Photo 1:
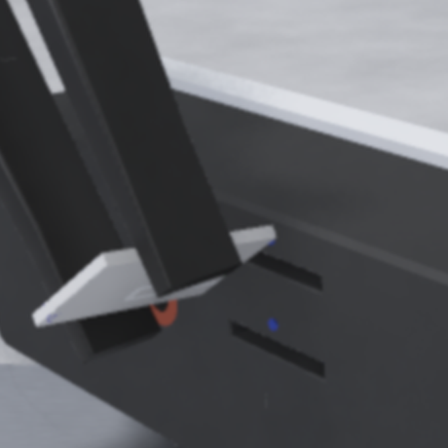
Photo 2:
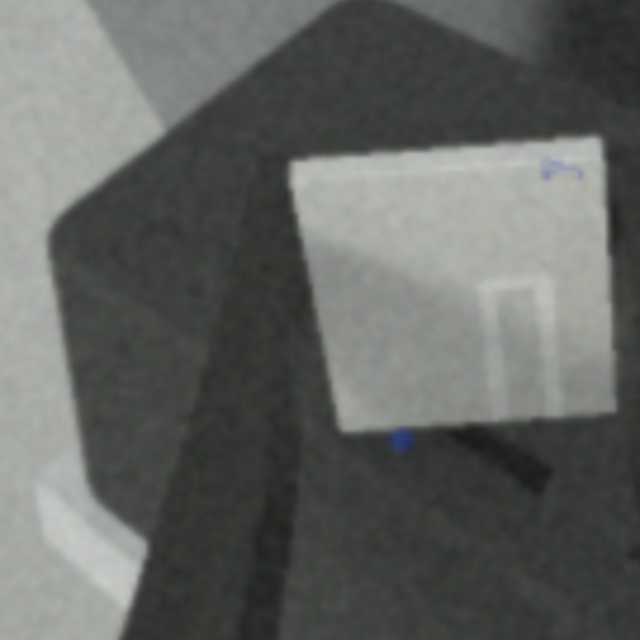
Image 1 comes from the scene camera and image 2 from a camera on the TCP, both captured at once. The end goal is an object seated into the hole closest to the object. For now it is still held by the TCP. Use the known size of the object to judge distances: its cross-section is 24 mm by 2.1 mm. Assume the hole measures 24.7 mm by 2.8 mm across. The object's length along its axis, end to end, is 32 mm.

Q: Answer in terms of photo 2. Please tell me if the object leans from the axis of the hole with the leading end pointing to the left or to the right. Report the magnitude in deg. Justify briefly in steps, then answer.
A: Leading end at (477, 412)
30 mm back along its center line: (448, 176)
If it were straight, that would be at (475, 146)
The difference has a component of 27.8 px to the left
At about 12.71 px/mm, that's 27.8 / 12.71 = 2.2 mm
Its tail end leans asin(2.2 / 30) = 4° that way, so its leading end points to the right
So: Right, 4°

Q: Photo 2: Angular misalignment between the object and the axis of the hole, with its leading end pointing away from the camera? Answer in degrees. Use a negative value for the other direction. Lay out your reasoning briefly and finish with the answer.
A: Leading end at (477, 412)
30 mm back along its center line: (448, 176)
If it were straight, that would be at (475, 146)
The difference has a component of 26.9 px nearer to the camera
At about 9.1 px/mm, that's 26.9 / 9.1 = 3.0 mm
Its tail end leans asin(3.0 / 30) = 6° that way, so its leading end points further from the camera
So: +6

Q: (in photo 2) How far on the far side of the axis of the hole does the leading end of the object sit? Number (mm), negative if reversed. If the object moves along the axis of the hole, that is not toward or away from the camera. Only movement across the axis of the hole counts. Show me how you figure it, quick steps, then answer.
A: Photo 2: leading end at (477, 412), hole at (432, 405)
Photo 1: leading end at (236, 260), hole at (271, 264)
Let g be the gap along the axis, d the offset away from photo 2's camera, and s the offset to the right in photo 2
s ≈ 4.0 mm
In photo 2 it looks -0.6 mm out along the axis: 0.63 g + 0.77 d - 0.02 s = -0.6
In photo 1 it looks 5.3 mm out along the axis: 0.82 g - 0.11 d + 0.56 s = 5.3
Solving: g = 3.3 mm, d = -3.4 mm
So: -3.4

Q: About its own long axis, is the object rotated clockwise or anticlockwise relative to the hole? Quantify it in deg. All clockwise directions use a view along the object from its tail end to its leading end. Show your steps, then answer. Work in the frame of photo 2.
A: Across its leading end, its midline runs from (341, 421) to (614, 402)
Matched to the hole, that would run from (372, 344) to (594, 487)
So it's rolled about 38° anticlockwise
So: Anticlockwise, 38°

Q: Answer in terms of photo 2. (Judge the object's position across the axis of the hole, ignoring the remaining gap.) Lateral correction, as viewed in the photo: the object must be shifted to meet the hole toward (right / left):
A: Left

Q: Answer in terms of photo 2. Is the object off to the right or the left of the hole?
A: It's off to the right.
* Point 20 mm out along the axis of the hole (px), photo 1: (171, 298)
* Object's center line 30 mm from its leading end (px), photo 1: (79, 289)
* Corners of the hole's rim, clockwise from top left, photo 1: (225, 238), (320, 276), (321, 292), (226, 253)
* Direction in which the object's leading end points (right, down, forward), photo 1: [0.73, -0.08, 0.68]
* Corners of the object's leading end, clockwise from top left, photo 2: (342, 410), (612, 391), (615, 413), (341, 433)
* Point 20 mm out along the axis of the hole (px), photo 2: (428, 240)
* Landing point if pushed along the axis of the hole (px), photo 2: (477, 437)
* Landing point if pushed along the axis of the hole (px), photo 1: (251, 255)
